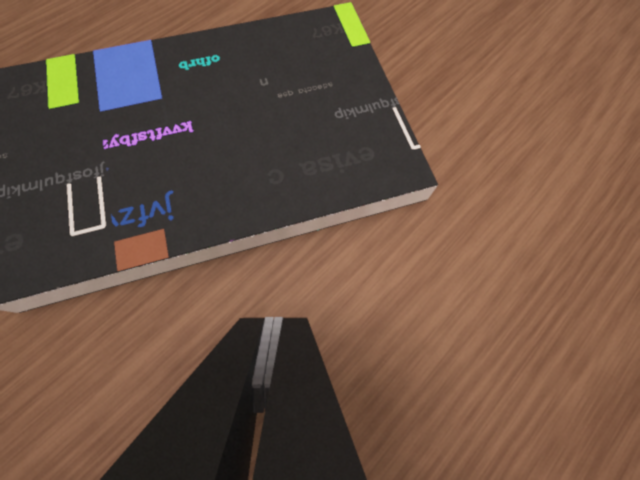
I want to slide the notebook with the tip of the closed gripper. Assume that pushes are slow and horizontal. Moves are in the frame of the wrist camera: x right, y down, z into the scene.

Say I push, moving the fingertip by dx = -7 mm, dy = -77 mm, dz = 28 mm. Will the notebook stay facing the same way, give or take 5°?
No

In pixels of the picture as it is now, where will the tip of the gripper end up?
[265, 100]

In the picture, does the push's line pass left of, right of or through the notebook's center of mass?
Right of it
